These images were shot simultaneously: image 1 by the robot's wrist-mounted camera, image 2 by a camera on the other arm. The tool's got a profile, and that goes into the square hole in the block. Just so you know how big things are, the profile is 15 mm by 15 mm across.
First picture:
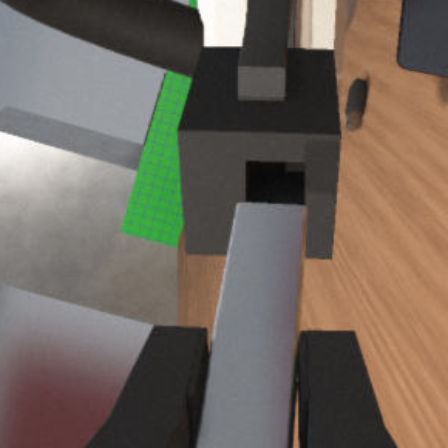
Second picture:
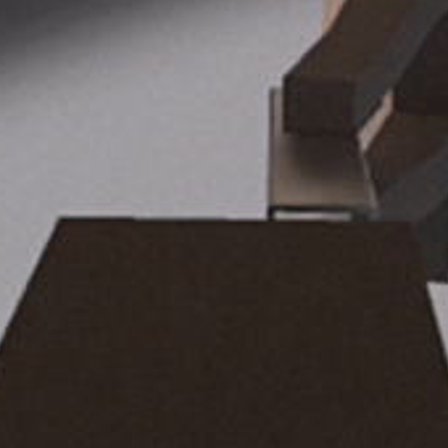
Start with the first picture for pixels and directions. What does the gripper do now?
Shift the profile 7.3 mm away from the camera. Then guide it straight in.
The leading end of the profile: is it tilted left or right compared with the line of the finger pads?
Right
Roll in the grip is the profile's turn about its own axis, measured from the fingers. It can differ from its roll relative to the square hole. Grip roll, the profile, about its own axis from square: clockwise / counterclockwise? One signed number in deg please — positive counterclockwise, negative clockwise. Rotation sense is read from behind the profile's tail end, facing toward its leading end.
0
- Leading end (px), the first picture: x=271, y=232
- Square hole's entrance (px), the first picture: x=275, y=187
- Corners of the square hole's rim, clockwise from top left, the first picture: x=245, y=160, x=307, y=162, x=305, y=213, x=245, y=211
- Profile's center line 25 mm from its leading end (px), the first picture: x=261, y=311
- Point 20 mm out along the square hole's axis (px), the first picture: x=273, y=235
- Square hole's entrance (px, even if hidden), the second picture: x=264, y=346
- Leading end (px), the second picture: x=321, y=258
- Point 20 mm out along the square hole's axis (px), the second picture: x=266, y=280
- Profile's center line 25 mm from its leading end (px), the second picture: x=315, y=204
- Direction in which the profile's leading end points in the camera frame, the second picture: [-0.01, 0.28, -0.96]
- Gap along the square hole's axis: 28.5 mm
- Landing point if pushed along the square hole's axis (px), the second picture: x=328, y=348
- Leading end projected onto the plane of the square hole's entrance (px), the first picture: x=275, y=162
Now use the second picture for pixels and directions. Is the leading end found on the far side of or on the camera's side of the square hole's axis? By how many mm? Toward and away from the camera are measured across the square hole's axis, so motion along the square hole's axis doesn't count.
0.5 mm to the far side
